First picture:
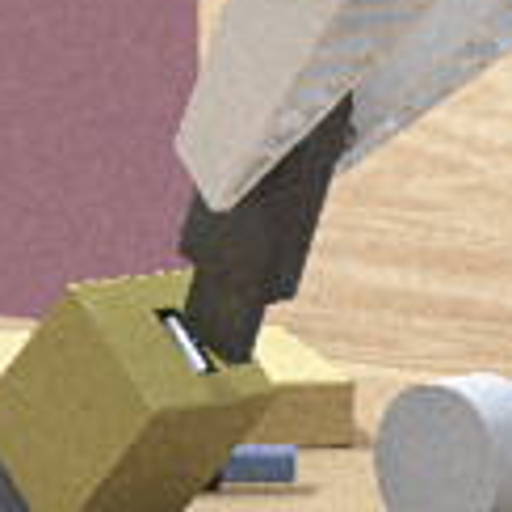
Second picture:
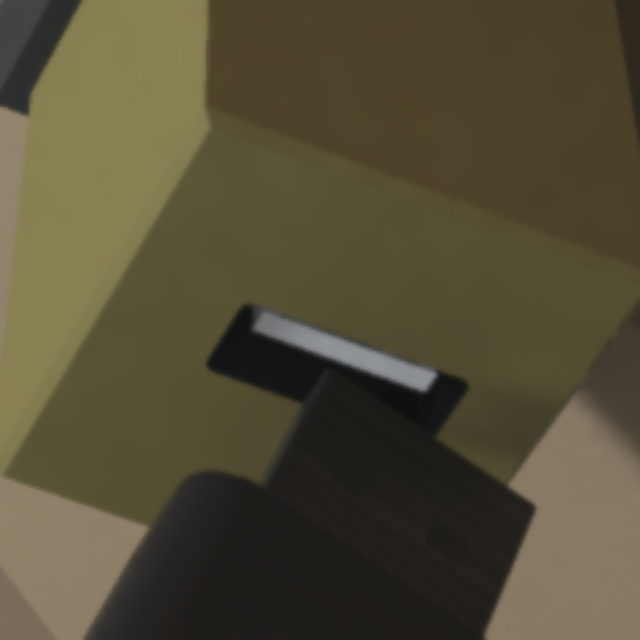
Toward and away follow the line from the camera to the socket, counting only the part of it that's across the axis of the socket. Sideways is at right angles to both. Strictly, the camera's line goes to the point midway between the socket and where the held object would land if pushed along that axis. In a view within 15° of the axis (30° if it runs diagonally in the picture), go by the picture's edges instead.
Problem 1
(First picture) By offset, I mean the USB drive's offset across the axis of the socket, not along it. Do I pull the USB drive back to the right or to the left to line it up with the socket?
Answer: left

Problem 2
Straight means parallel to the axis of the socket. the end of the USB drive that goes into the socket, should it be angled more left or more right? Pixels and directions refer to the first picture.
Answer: left

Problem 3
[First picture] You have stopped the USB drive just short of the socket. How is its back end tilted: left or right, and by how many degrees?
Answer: Left, 20°

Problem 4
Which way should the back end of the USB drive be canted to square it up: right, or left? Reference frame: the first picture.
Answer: It should be canted right.

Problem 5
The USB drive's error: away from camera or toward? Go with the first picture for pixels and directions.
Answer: Toward the camera.

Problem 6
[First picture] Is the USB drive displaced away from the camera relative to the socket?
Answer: No

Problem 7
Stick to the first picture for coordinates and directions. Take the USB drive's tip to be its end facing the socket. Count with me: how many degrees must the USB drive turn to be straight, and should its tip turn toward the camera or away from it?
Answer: 7 degrees, away from the camera.
